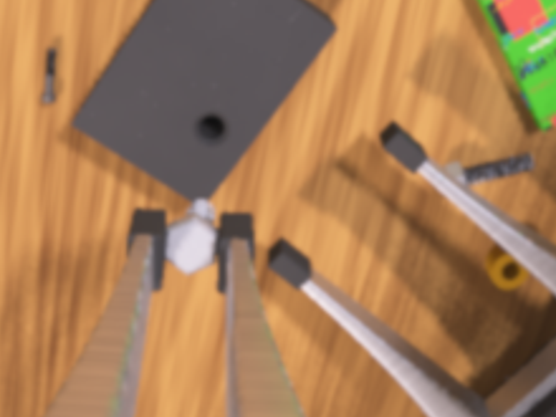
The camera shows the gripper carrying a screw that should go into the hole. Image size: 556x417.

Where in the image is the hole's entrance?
(211, 129)
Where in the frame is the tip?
(201, 213)
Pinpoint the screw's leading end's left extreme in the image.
(187, 212)
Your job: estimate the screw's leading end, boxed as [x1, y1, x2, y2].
[187, 199, 215, 226]
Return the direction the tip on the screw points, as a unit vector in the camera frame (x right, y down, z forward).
[0.05, -0.14, 0.99]
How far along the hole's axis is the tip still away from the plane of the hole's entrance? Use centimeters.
Unclear at this size: probably 4.60 to 7.70 cm. A closer look would help.
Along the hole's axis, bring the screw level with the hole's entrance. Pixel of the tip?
(205, 135)
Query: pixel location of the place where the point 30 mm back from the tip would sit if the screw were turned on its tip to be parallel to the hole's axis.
(198, 263)
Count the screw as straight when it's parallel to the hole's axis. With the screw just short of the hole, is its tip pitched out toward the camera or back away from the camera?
Back away from the camera
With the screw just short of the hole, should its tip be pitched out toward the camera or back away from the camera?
Out toward the camera
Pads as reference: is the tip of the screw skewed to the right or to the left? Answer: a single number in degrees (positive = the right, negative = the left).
+3
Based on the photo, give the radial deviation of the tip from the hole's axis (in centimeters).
0.31 cm
